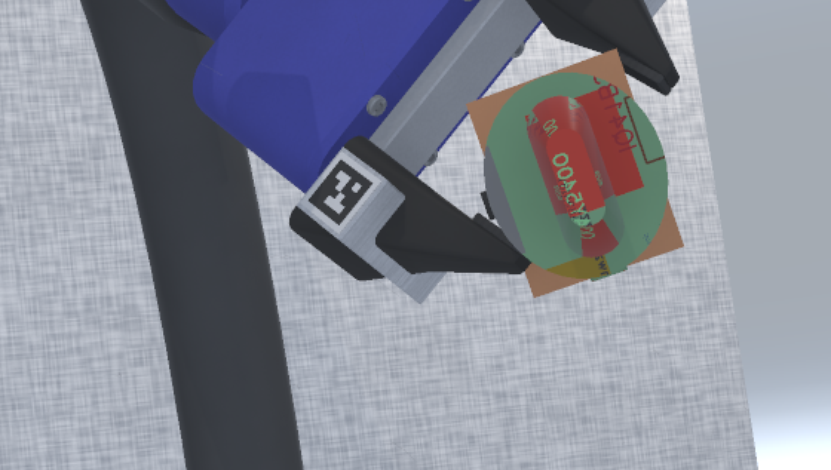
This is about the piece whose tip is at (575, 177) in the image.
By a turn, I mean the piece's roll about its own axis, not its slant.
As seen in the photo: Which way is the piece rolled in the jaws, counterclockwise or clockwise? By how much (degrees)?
clockwise, 31.8°
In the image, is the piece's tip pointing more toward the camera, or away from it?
toward
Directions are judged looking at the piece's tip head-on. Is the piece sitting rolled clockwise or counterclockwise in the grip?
clockwise
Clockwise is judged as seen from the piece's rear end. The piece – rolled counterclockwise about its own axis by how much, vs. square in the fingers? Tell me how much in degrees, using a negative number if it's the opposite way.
31.8
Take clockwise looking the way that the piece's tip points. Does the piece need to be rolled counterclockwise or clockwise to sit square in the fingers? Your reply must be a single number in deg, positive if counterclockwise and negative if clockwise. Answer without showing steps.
-31.8
